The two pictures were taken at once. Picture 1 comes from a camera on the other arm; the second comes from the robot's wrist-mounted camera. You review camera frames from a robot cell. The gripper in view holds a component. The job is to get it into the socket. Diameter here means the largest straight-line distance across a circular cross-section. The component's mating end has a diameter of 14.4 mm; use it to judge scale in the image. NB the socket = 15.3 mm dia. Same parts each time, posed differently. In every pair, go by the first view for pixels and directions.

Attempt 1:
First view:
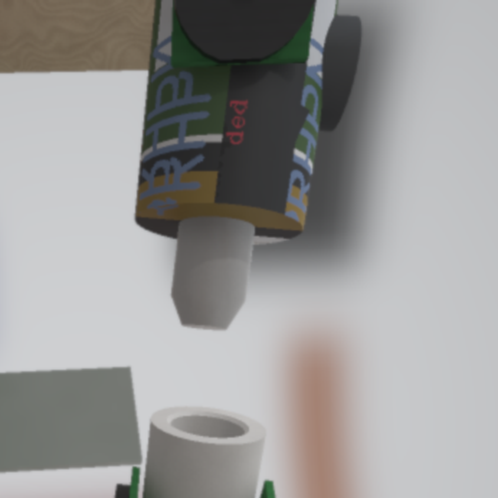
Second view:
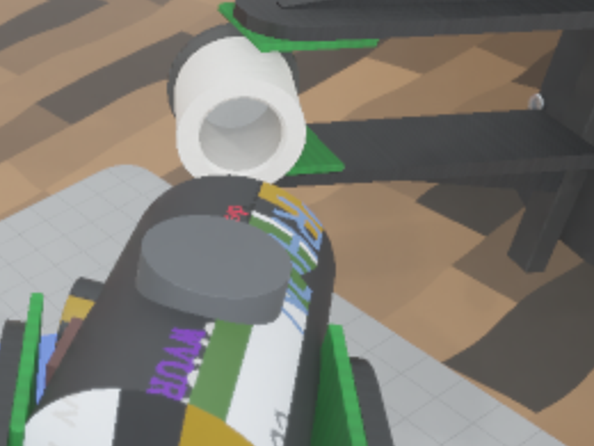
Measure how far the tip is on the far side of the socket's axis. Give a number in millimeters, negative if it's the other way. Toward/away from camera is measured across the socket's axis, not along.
-1.1
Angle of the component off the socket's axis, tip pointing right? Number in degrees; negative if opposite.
1
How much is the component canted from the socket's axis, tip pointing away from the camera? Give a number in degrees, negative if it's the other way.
-14
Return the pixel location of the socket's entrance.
(207, 423)
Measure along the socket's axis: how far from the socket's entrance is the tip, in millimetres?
19.8 mm

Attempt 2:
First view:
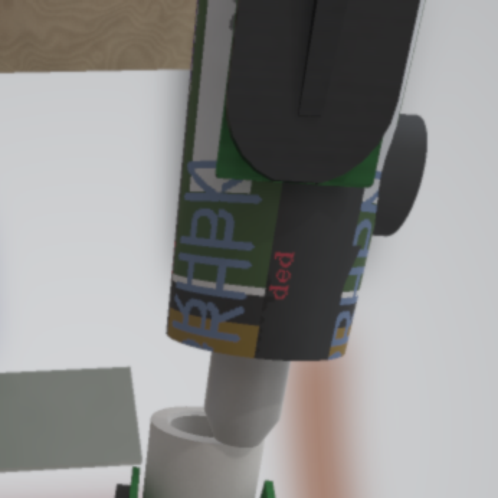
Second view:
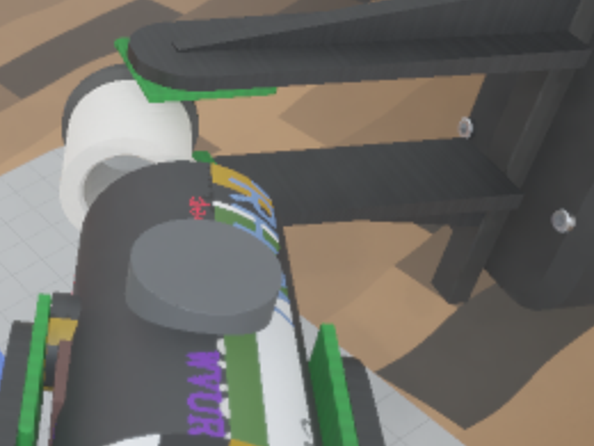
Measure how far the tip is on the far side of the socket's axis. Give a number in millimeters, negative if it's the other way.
-7.8
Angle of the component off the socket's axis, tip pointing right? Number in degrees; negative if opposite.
0
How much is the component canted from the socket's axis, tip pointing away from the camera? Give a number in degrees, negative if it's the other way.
0
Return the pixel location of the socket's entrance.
(207, 423)
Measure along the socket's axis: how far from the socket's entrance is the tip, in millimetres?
0.2 mm

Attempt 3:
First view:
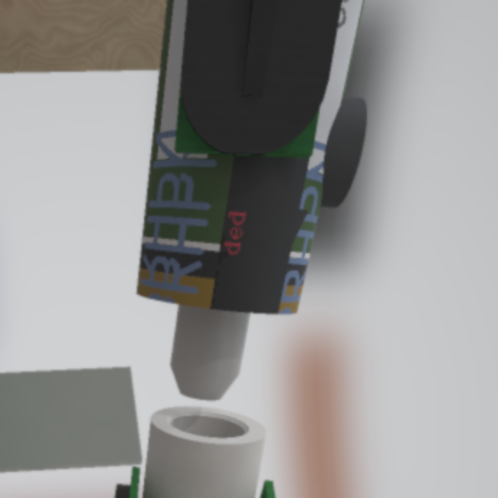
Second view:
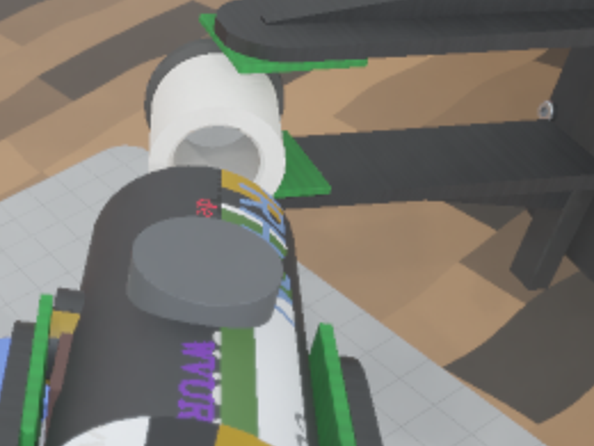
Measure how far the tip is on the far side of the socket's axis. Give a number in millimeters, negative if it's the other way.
3.3
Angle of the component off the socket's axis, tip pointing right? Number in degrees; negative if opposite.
-1
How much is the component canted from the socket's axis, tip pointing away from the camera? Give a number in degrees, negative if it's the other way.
-2
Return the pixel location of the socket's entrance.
(207, 423)
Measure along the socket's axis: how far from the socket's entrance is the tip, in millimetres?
5.0 mm

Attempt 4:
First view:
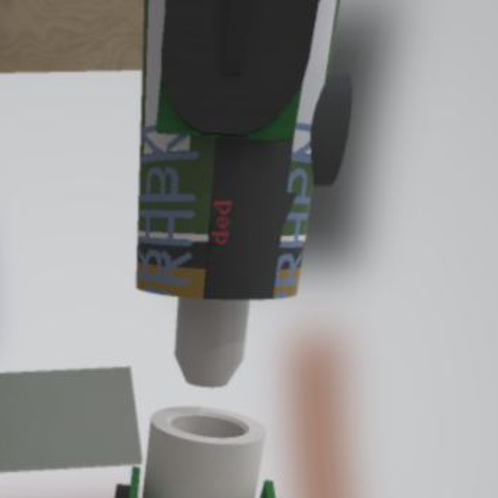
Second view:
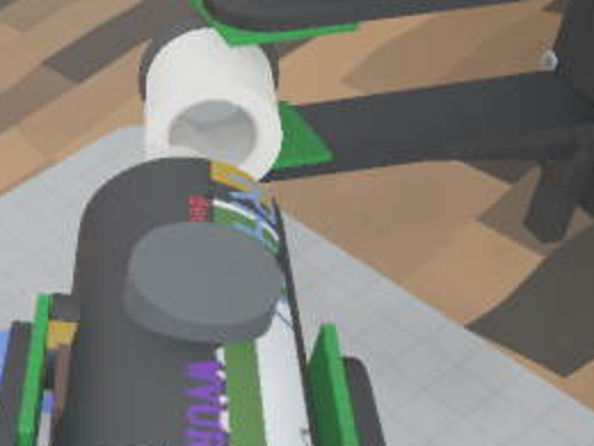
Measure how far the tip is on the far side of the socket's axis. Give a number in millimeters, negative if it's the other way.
5.9
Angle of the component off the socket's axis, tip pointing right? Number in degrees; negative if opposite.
3
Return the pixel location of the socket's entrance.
(207, 423)
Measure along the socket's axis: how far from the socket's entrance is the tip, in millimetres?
7.3 mm

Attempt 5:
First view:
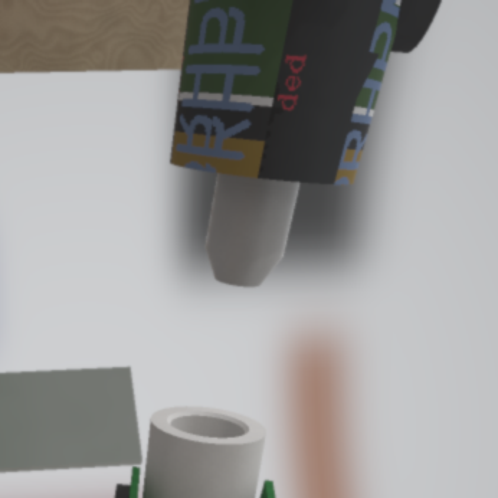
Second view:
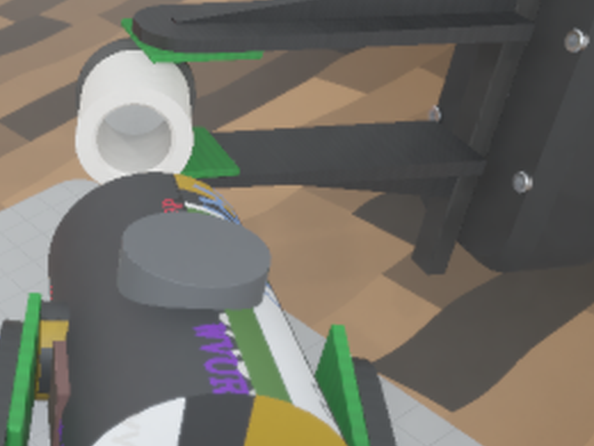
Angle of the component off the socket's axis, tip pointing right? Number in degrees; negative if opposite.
-3
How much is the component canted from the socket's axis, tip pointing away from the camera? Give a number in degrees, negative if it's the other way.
7
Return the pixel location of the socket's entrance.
(207, 423)
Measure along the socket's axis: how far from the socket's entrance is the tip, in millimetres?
29.0 mm

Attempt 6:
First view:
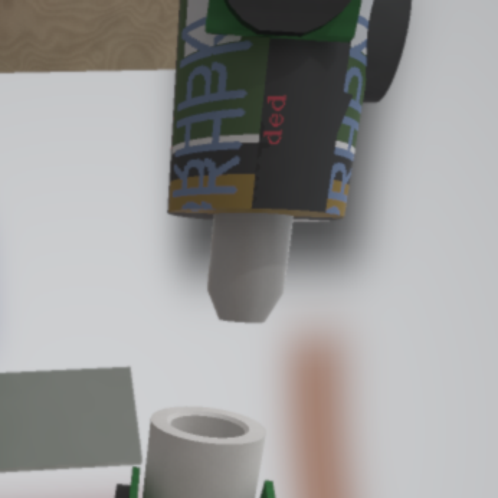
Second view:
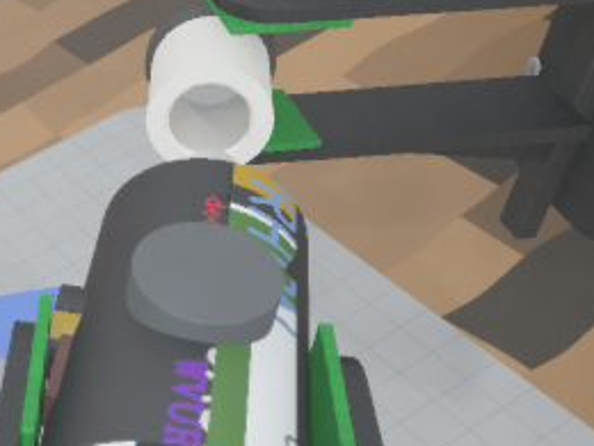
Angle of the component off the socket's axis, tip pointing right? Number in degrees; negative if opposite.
2
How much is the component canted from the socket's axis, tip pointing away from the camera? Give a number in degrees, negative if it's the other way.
-4
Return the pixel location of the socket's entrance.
(207, 423)
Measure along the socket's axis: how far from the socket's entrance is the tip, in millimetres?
21.6 mm
